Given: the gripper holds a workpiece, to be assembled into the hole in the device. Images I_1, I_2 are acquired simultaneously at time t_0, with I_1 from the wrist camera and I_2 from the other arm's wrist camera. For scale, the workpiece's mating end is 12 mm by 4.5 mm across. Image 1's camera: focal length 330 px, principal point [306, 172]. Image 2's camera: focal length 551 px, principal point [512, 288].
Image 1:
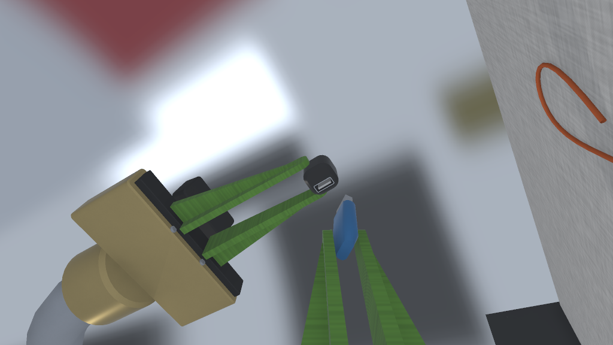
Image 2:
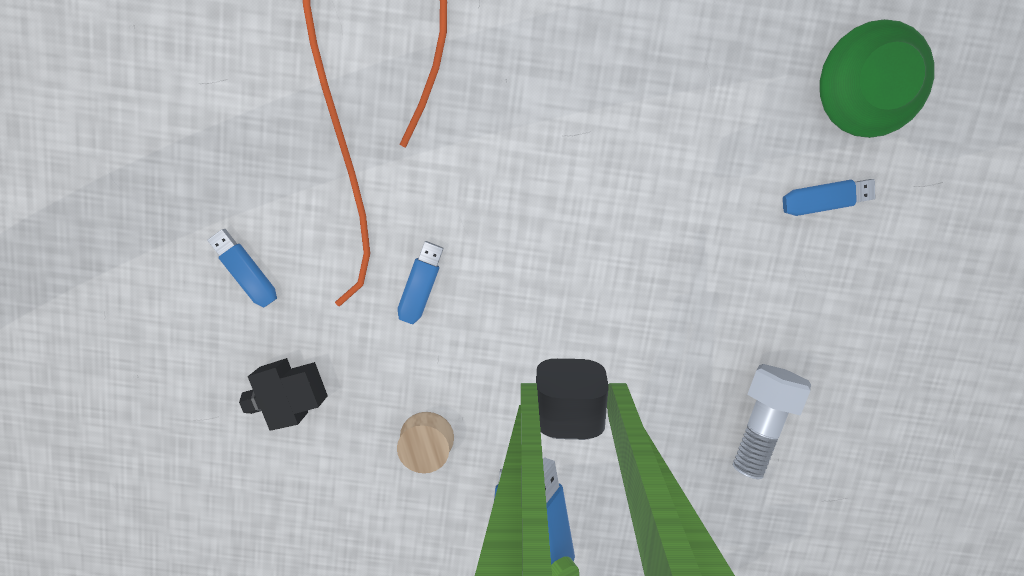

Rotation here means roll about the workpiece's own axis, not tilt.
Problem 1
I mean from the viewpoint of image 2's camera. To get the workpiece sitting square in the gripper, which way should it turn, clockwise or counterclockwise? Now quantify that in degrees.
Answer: 25° clockwise
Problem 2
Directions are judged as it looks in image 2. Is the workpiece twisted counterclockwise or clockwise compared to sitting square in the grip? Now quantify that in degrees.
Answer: 25° counterclockwise
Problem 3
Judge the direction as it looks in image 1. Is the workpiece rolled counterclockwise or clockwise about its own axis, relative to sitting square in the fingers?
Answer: clockwise
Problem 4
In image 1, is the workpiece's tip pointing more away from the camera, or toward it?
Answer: away
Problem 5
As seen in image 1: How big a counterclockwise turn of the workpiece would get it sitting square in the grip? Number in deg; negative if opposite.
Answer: 25
